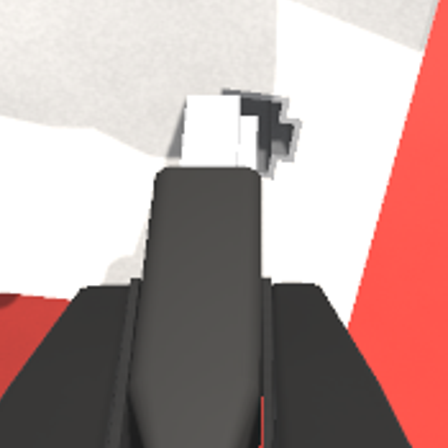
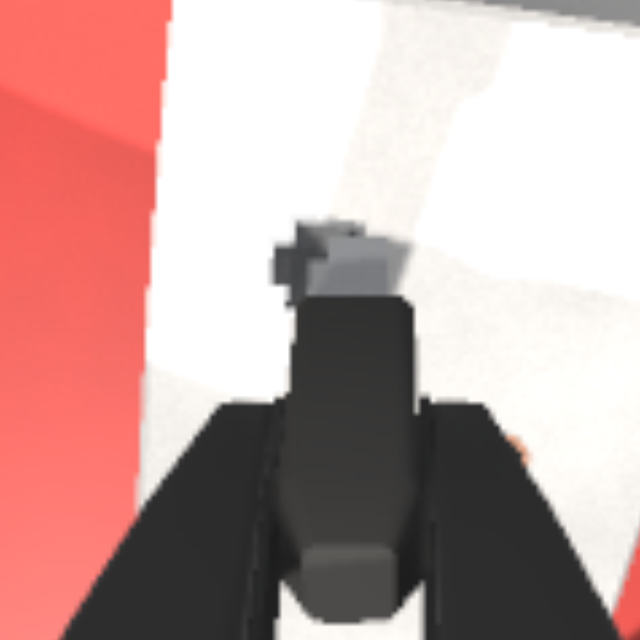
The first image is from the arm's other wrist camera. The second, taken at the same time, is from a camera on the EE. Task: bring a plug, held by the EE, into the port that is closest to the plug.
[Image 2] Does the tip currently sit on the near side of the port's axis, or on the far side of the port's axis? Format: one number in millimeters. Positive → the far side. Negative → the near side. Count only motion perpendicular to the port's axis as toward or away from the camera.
0.7
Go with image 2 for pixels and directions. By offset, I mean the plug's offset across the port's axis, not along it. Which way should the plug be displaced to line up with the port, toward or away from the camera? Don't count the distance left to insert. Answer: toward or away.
toward
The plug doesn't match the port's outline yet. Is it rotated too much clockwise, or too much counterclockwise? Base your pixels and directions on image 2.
It's rotated too much counterclockwise.
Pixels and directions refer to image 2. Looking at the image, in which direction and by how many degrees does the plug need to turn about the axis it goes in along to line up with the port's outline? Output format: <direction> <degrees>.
clockwise 9
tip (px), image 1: [214, 129]
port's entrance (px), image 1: [248, 135]
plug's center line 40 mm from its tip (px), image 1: [197, 389]
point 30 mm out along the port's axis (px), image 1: [243, 316]
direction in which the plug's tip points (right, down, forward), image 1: [-0.01, -0.50, 0.87]
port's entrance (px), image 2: [321, 269]
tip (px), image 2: [358, 278]
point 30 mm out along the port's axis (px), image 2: [307, 428]
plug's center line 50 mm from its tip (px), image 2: [349, 581]
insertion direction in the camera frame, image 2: [-0.04, -0.35, 0.94]
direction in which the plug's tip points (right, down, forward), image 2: [-0.04, -0.35, 0.94]
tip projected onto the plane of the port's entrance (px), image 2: [358, 277]
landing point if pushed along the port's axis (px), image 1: [214, 128]
